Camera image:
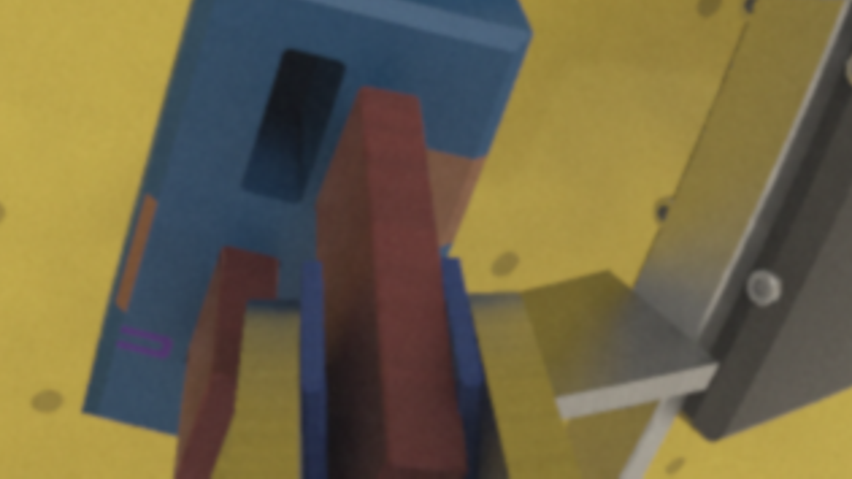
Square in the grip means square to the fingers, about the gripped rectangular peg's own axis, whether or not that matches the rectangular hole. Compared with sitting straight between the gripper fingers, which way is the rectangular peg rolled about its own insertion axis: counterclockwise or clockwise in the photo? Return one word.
clockwise

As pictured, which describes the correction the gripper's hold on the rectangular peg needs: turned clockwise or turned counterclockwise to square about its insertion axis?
It needs to be turned counterclockwise.

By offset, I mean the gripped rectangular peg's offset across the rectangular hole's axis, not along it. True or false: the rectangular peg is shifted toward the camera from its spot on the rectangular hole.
False

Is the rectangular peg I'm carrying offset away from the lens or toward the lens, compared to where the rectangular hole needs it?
It's offset away from the lens.

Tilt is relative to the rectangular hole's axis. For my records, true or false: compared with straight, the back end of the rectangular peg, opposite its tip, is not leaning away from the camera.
False

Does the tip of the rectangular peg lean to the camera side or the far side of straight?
It leans to the camera side, by 13°.

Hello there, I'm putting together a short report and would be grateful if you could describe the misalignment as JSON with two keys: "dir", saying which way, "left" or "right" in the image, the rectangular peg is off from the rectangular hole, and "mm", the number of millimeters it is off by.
{"dir": "right", "mm": 6.2}

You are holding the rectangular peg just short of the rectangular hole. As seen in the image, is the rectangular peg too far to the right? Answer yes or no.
Yes

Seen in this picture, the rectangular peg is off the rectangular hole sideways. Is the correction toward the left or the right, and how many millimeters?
Toward the left, 6.2 mm
